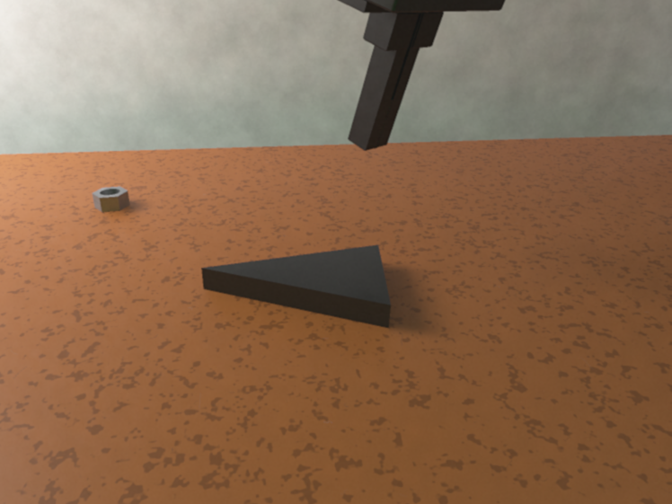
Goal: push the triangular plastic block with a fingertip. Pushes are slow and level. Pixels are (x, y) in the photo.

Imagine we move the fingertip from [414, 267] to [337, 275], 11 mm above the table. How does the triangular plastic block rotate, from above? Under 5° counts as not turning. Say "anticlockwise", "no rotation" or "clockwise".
no rotation
